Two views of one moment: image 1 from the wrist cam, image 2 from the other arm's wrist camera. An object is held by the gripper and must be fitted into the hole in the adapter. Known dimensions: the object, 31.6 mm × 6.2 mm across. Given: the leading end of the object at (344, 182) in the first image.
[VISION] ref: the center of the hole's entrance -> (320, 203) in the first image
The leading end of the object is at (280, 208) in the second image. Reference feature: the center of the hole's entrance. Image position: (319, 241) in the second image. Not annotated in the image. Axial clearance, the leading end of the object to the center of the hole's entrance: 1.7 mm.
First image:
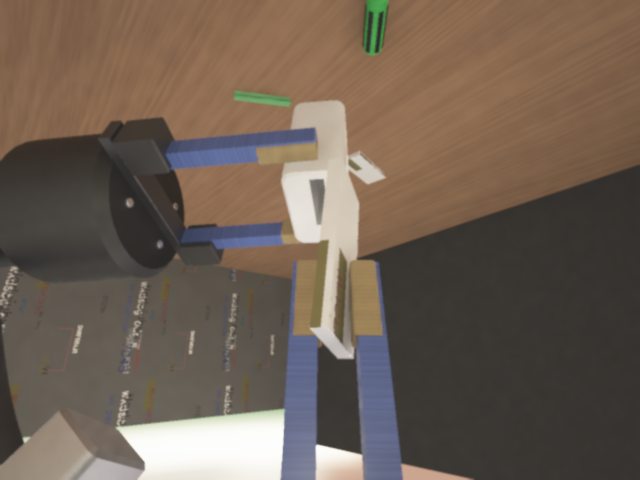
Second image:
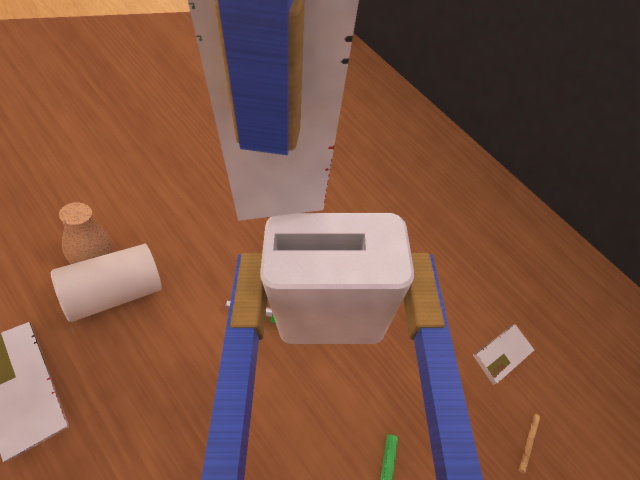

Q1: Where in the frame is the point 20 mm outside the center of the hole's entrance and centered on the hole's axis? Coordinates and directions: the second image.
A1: (319, 207)
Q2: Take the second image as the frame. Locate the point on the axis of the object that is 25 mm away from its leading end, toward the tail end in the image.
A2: (279, 163)
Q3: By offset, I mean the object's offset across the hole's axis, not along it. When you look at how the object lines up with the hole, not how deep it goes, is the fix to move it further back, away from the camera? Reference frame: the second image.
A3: No
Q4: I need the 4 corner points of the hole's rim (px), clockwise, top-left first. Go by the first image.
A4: (308, 179), (323, 178), (329, 224), (316, 225)
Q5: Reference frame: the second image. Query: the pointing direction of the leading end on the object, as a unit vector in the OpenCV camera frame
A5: [-0.09, 0.50, 0.86]
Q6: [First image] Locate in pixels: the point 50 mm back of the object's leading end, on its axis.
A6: (338, 275)
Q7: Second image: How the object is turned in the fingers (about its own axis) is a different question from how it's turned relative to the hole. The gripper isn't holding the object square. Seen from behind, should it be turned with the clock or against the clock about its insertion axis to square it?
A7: It should be turned with the clock.
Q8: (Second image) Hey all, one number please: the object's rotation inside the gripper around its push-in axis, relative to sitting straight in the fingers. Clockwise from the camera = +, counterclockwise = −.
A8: -19°
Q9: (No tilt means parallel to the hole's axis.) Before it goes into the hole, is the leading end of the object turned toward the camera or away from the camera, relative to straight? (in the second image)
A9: away
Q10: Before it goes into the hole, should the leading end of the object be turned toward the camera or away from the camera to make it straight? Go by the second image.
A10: toward
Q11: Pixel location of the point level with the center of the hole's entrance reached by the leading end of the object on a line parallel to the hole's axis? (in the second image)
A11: (281, 211)
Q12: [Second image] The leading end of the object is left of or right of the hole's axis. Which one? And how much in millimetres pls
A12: Left, 13.1 mm
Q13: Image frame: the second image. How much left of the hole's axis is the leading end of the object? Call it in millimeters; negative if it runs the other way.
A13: 13.1
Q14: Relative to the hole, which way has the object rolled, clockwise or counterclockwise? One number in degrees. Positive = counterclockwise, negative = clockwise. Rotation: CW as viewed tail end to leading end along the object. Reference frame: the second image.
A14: 12
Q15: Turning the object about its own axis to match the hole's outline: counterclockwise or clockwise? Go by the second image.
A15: Clockwise
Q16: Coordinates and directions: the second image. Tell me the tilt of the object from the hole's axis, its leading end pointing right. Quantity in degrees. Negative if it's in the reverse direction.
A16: -5
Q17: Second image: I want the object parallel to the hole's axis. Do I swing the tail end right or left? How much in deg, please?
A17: Left, 5°
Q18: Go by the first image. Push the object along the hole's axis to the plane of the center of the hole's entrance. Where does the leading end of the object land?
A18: (344, 180)
